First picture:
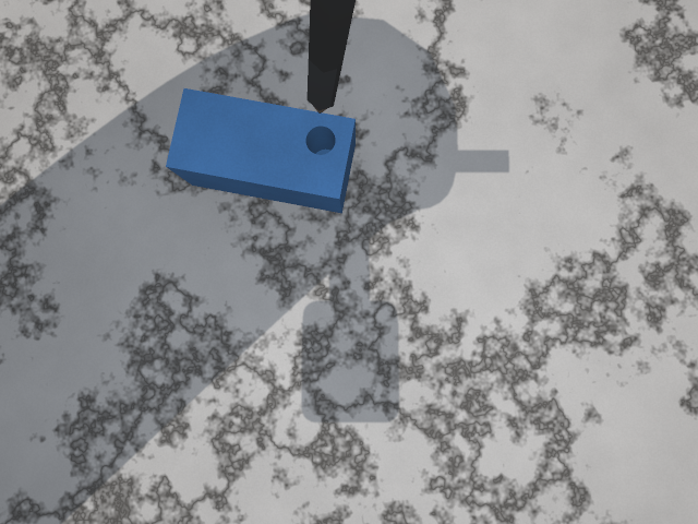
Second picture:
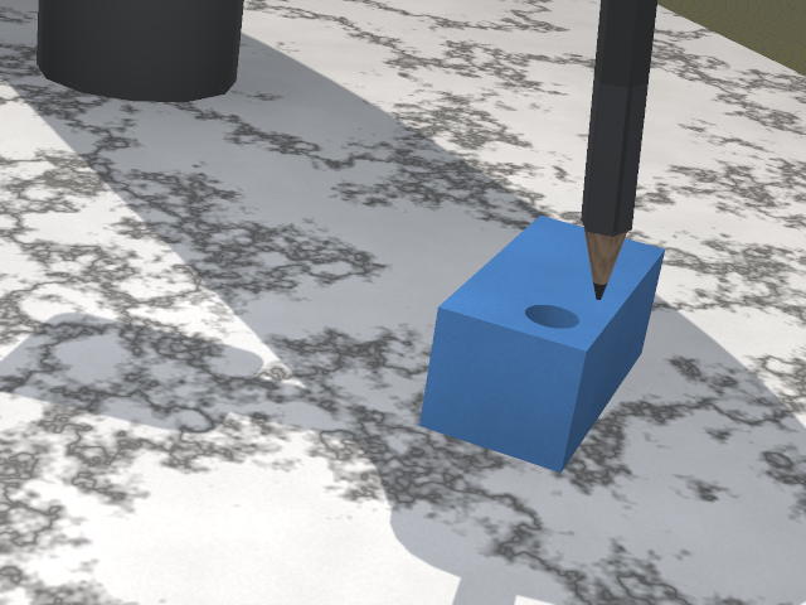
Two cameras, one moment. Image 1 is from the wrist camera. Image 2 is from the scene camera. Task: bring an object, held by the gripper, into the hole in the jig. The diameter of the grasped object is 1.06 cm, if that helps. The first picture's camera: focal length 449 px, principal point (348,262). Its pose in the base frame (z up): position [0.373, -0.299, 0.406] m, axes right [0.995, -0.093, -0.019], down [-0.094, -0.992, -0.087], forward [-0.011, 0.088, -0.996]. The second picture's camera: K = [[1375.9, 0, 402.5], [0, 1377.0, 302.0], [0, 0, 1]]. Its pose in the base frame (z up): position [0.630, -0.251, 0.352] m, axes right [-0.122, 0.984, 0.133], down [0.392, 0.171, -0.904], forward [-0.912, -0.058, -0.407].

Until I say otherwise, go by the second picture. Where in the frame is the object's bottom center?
(598,298)

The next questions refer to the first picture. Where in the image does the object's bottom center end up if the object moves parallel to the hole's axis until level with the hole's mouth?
(321,118)

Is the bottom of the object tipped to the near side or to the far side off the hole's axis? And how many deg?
7 deg to the far side

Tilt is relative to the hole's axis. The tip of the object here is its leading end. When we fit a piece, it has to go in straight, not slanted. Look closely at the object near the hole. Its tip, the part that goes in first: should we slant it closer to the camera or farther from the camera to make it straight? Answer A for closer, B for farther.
A

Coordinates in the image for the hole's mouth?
(320,140)

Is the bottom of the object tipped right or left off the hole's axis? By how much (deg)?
6 deg left

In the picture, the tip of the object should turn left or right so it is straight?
right

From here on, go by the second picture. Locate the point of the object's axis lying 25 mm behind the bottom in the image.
(609,189)

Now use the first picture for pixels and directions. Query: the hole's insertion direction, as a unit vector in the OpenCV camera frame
[0.02, 0.09, 1.00]

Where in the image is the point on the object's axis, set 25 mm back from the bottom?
(323,86)

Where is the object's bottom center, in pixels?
(319,112)

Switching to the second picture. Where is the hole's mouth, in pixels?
(552,316)

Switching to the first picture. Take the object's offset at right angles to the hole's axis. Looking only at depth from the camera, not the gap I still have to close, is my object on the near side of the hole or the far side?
It's on the far side.

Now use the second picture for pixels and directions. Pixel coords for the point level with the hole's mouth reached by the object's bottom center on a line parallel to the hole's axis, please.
(593,325)

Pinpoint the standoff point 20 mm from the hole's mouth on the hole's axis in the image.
(569,227)

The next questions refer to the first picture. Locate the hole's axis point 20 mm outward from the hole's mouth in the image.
(315,119)

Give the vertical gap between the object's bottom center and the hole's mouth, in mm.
6.1

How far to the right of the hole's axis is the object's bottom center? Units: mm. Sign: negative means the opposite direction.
2.0
